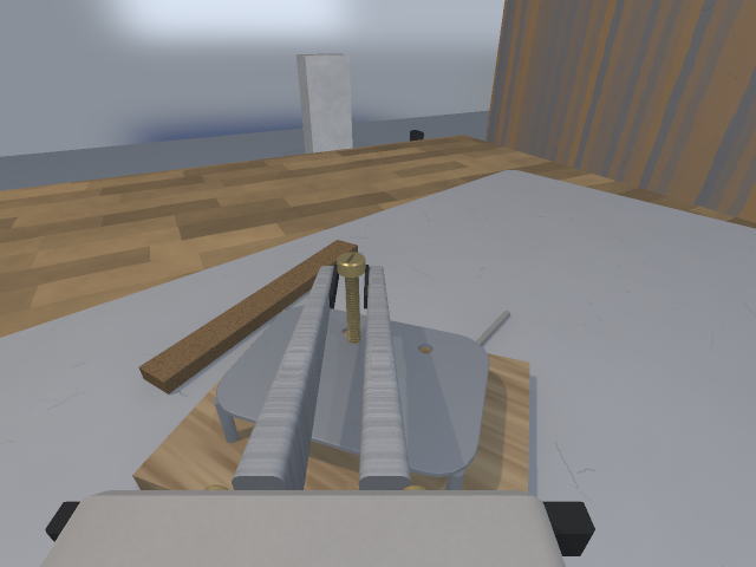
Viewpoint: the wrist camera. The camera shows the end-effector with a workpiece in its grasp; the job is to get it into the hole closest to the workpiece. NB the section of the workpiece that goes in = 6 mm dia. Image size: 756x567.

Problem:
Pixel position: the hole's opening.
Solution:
(348, 331)
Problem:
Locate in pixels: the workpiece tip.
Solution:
(354, 340)
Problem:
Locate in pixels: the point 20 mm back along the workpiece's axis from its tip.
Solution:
(352, 303)
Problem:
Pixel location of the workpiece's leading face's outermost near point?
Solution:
(354, 344)
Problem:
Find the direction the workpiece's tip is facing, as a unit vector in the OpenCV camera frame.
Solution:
[0.00, 0.85, 0.53]
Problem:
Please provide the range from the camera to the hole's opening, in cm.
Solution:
18.6 cm
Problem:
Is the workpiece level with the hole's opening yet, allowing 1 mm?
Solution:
yes
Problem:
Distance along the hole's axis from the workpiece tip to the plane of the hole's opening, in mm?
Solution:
0 mm
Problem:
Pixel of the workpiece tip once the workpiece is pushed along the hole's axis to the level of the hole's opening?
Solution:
(354, 340)
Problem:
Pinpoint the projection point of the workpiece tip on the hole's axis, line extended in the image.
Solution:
(348, 331)
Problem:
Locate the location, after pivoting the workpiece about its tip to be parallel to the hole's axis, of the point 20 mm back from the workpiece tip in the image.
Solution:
(352, 303)
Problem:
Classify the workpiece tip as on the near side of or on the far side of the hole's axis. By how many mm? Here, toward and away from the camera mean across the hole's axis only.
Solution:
6 mm to the near side
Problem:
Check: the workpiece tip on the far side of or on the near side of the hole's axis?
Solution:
near side
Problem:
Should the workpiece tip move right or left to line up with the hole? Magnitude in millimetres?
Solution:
2 mm left
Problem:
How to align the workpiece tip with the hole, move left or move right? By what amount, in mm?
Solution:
2 mm left
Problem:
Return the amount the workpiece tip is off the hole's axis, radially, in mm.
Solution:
7
